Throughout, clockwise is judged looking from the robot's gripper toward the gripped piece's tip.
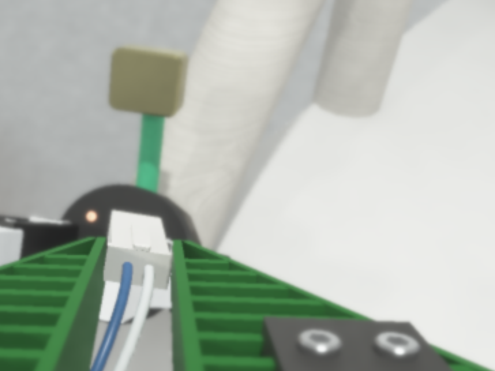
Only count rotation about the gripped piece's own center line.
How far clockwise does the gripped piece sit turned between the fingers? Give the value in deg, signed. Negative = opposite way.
9
